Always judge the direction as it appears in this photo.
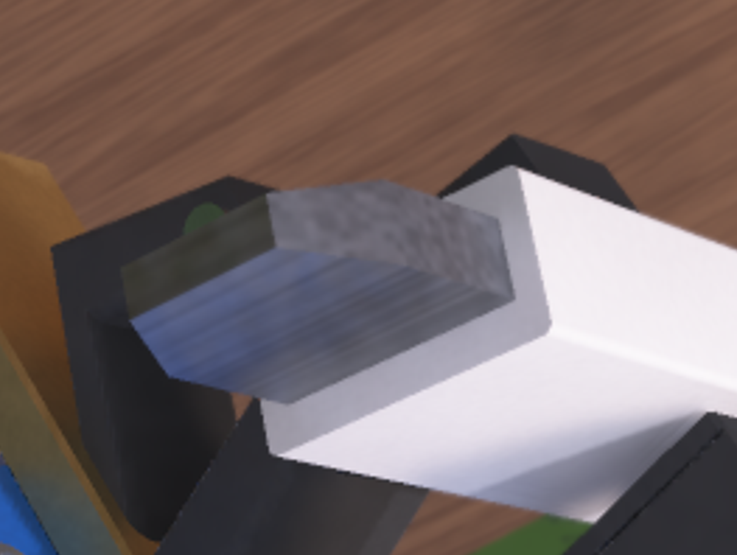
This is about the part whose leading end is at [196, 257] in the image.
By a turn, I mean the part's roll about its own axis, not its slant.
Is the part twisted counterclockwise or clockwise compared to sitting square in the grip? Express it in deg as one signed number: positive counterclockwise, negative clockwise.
-22
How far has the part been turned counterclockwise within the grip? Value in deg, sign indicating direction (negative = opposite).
-22
